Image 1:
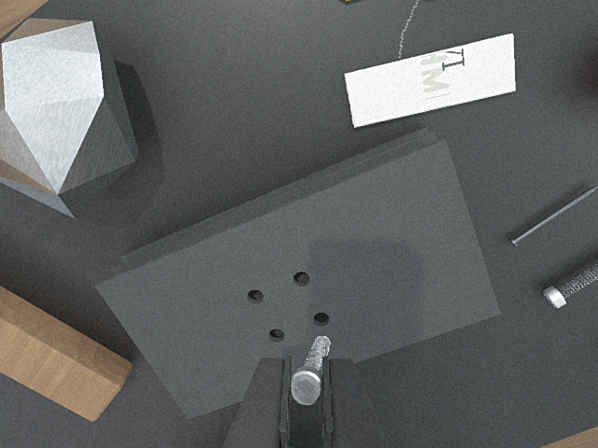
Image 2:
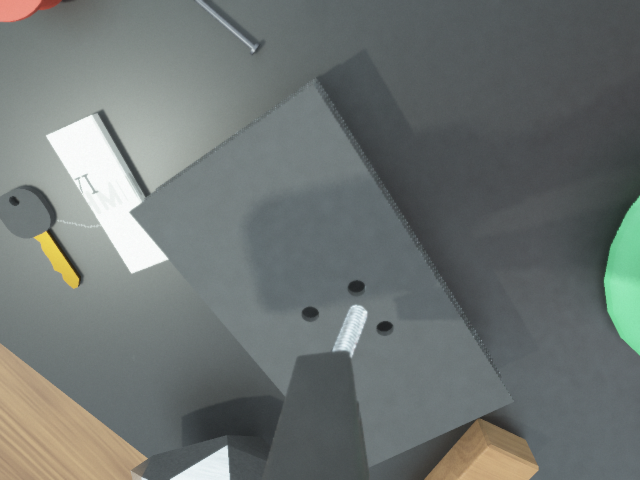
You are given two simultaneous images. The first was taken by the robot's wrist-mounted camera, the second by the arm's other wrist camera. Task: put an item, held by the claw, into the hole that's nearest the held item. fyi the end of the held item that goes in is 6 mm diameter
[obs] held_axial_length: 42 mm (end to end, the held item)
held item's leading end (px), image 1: (322,343)
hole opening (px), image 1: (321,319)
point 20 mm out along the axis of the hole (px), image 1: (322,351)
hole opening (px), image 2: (356,288)
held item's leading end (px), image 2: (358,311)
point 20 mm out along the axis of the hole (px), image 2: (359,319)
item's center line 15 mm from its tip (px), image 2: (345,345)
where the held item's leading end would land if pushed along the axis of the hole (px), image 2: (356,288)
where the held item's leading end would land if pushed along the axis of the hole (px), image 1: (321,319)
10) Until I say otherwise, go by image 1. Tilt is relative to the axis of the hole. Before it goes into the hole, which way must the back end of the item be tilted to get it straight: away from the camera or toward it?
The back end must be tilted 20° away from the camera.
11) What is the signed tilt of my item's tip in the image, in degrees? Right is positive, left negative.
7°
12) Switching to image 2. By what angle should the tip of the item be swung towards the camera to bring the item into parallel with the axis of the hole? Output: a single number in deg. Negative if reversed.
-10
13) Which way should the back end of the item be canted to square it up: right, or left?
It should be canted right.
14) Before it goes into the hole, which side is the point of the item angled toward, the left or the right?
It's angled toward the right.
